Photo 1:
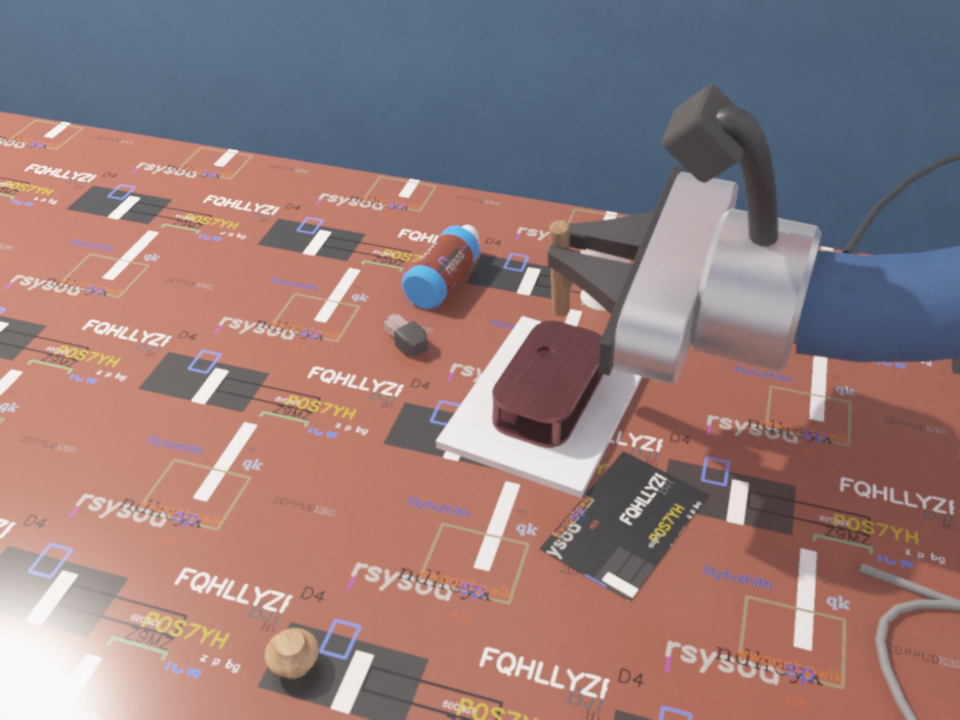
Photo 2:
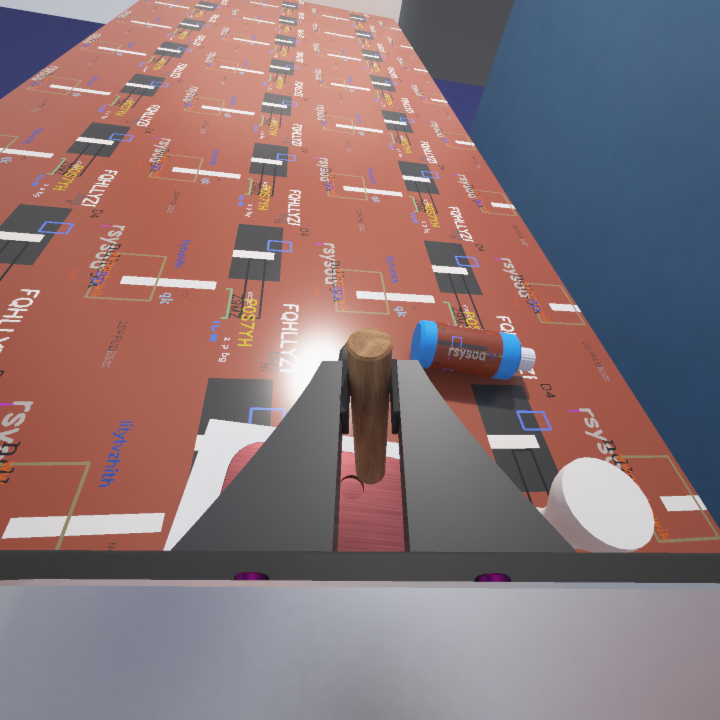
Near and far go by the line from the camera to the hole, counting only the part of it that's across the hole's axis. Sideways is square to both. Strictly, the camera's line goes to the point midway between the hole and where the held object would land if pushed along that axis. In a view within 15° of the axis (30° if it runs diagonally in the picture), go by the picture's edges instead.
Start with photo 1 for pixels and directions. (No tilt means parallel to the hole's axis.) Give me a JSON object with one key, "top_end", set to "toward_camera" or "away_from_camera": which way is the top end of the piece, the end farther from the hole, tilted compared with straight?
{"top_end": "toward_camera"}
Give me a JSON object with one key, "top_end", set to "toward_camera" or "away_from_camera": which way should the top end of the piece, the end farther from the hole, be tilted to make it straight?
{"top_end": "away_from_camera"}
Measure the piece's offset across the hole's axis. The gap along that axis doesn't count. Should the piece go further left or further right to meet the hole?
left
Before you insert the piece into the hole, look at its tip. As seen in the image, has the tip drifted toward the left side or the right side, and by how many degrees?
The right side, 3.5 degrees
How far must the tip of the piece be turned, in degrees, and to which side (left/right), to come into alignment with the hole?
3.5 degrees, left
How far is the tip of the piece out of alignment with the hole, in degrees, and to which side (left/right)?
3.5 degrees, right
